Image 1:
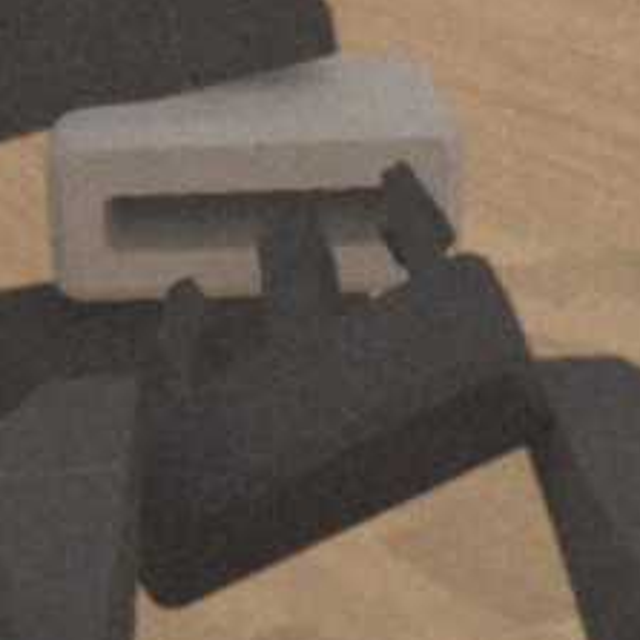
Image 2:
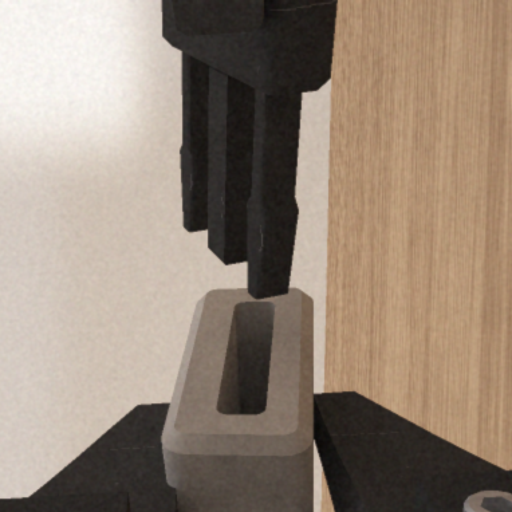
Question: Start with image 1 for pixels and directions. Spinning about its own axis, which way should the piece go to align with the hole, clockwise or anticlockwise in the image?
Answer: It should go clockwise.
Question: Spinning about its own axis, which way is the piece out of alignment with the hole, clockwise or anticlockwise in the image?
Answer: It's out anticlockwise.
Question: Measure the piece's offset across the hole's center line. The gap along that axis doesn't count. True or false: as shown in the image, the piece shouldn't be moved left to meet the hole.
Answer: False
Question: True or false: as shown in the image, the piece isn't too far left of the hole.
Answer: True
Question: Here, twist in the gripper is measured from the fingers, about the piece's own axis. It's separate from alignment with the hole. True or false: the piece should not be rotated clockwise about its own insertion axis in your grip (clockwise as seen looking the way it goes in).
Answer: False
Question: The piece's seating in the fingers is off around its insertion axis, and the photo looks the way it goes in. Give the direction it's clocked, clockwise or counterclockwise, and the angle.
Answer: counterclockwise, 27.3°
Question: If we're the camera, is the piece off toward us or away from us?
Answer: toward us
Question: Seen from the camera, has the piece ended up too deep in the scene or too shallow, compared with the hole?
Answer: Too shallow
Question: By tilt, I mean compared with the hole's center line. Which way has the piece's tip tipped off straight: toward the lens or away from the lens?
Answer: Toward the lens, by 4.6°.
